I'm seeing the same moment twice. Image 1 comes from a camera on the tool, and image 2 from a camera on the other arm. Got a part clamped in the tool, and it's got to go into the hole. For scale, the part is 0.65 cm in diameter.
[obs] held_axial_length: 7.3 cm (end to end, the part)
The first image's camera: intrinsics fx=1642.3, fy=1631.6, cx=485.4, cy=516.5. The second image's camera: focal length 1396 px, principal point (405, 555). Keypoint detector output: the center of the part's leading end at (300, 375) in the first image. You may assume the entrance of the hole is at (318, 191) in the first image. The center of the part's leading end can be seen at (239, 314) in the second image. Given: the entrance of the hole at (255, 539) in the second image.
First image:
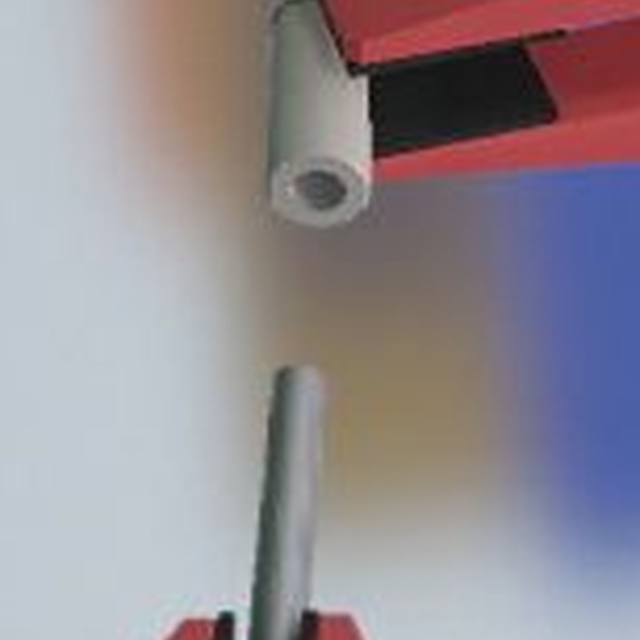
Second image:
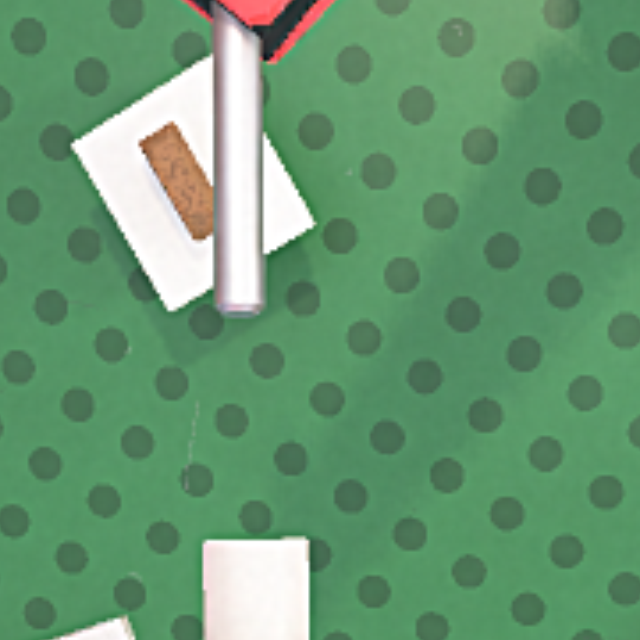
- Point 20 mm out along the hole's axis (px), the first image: (317, 309)
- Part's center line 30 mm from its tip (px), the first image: (281, 589)
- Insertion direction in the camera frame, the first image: [-0.05, -0.83, 0.56]
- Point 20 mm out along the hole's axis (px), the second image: (253, 381)
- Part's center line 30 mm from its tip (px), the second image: (237, 83)
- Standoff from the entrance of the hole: 29 mm
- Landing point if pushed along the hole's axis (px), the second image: (242, 539)
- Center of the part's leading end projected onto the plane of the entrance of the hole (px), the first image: (302, 202)
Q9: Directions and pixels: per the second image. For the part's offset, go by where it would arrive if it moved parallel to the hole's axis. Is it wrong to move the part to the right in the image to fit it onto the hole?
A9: No
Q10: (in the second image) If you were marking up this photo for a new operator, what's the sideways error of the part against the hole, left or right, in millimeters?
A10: Left, 2 mm
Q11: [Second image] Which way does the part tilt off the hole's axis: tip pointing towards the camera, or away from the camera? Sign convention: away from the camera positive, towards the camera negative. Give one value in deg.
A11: -3
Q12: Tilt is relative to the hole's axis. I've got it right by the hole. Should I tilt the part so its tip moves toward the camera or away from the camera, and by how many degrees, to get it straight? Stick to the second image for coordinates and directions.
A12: Tip away from the camera, 3°
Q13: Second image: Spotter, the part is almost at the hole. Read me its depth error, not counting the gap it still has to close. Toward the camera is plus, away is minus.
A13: -2 mm
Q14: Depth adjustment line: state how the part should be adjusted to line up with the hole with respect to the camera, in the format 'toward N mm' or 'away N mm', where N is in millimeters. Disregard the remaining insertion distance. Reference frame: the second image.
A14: toward 2 mm
